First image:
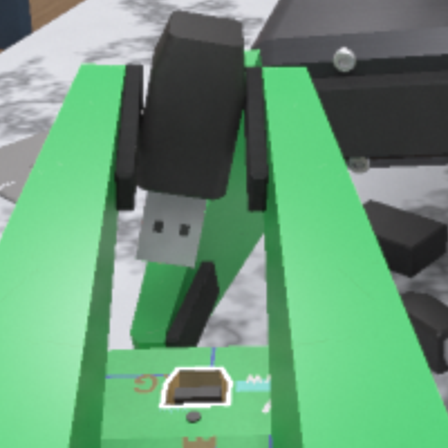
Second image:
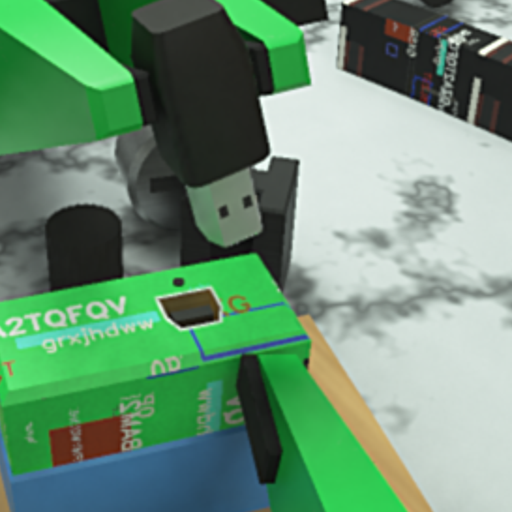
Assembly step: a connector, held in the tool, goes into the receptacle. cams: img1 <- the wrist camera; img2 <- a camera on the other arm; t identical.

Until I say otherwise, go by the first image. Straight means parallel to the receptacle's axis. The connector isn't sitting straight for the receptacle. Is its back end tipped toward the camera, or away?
Toward
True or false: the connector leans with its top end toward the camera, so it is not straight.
True
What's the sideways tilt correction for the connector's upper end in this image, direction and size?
Left, 12°
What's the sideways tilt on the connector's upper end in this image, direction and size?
Right, 12°
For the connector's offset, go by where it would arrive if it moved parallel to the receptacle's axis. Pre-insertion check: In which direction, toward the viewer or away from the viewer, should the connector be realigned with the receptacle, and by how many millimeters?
Toward the viewer, 6.0 mm
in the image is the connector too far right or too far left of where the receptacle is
too far left
